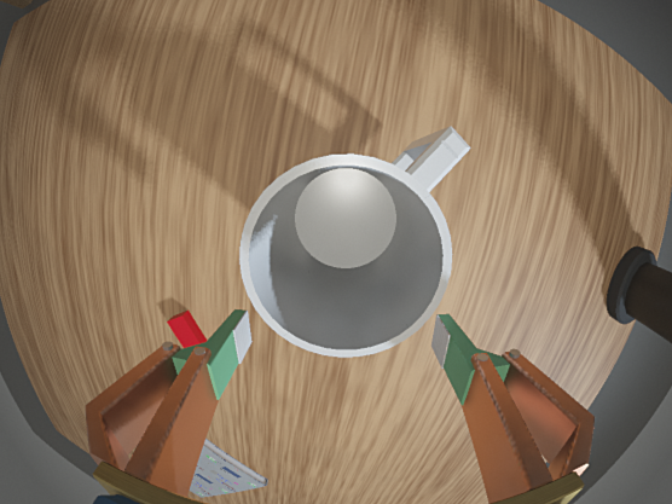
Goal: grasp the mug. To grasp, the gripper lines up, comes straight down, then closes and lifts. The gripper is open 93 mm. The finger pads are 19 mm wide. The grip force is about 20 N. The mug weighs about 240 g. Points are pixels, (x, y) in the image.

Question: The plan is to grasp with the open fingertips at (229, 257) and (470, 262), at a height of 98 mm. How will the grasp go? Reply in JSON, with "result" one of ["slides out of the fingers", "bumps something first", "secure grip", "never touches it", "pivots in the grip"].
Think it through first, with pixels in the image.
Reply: Way in: clear.
The fingers overlap it by 5 mm from their tips.
Width at the pads: 75 mm
Once gripped, the pads press on it head-on.
Weight: about 240 g
Center of mass: (353, 224), 7 mm horizontally from the middle of where it's gripped
The pads can hold that.
Answer: {"result": "secure grip"}
